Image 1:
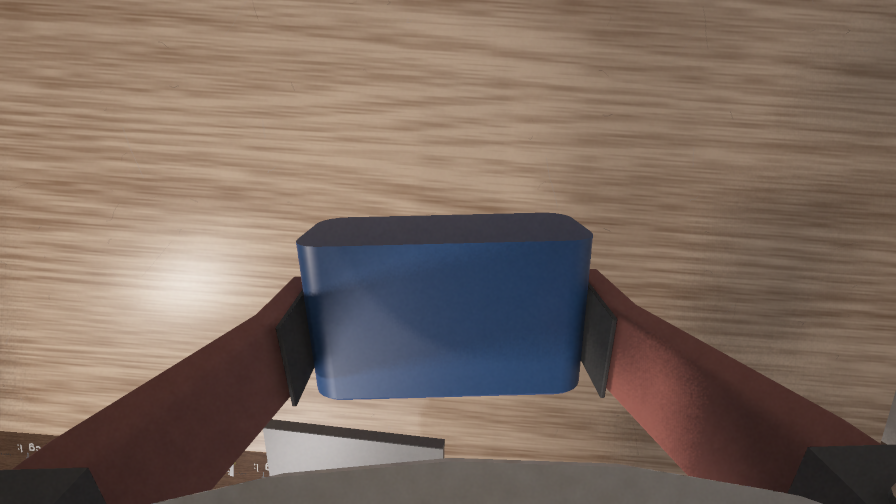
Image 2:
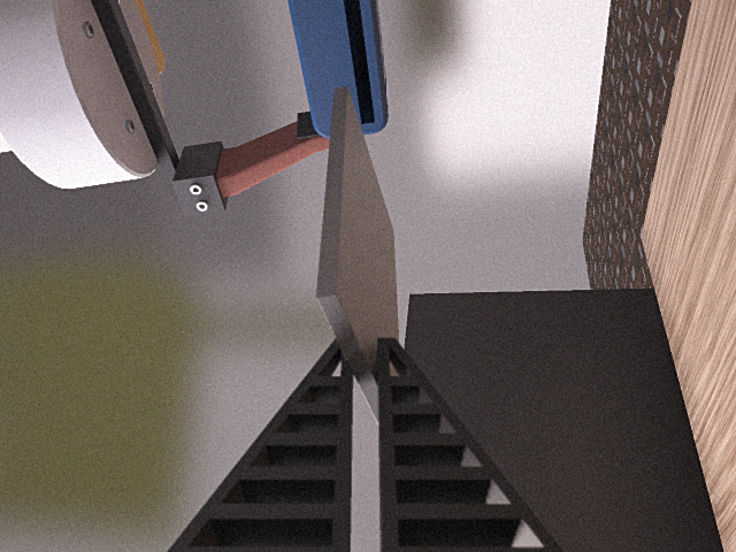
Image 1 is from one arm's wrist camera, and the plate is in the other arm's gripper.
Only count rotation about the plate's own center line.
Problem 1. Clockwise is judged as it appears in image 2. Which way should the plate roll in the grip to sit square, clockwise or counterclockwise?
clockwise
